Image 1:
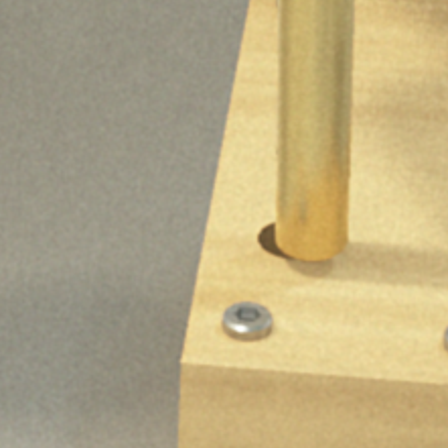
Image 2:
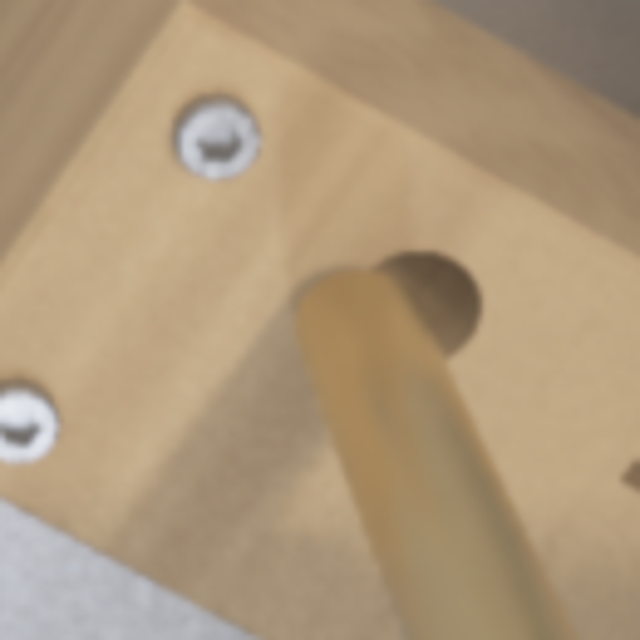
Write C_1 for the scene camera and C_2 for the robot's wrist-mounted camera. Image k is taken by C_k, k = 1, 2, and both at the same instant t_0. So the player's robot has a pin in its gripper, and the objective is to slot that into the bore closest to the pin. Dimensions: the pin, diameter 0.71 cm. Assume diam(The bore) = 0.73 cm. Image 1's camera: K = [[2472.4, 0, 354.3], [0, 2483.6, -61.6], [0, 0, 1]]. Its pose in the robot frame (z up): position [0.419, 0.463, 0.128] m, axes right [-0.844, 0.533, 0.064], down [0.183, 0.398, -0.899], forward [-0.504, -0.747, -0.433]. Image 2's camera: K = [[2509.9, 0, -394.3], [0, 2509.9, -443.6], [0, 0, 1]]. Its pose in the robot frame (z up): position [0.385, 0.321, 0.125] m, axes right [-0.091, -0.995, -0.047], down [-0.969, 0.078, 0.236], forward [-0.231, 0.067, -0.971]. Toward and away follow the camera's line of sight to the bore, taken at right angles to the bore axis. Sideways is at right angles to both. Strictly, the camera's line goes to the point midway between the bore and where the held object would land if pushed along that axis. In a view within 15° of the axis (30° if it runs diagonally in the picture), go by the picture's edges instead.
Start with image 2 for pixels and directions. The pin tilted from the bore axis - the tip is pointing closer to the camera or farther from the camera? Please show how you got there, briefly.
Tip at (357, 323)
20 mm back along its center line: (437, 517)
If it were straight, that would be at (459, 545)
The difference has a component of 33.1 px closer to the camera
At about 18.51 px/mm, that's 33.1 / 18.51 = 1.8 mm
Its back end leans asin(1.8 / 20) = 5° that way, so its tip points farther from the camera
=> farther

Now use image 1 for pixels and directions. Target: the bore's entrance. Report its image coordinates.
(294, 239)

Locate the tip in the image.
(311, 244)

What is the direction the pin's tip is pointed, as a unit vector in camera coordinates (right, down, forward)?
[-0.02, 0.86, 0.51]

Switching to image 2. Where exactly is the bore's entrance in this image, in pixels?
(416, 309)

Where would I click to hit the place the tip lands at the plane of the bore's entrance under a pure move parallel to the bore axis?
(350, 308)

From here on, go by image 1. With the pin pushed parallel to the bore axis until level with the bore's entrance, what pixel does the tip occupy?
(311, 258)
